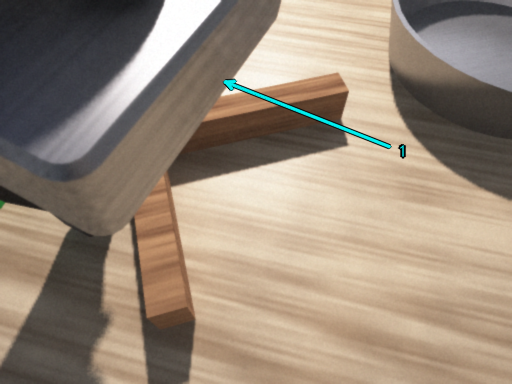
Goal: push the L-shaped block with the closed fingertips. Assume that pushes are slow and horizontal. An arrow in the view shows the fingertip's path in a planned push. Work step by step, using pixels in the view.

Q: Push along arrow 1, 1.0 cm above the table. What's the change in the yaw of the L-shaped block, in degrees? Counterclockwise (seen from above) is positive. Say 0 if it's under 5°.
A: Center of mass: (208, 157)
Path: (389, 146) to (225, 82)
Looking along the push, its line passes 6.0 cm right of the center of mass.
Pushing on the right turns it counterclockwise.
Answer: 38
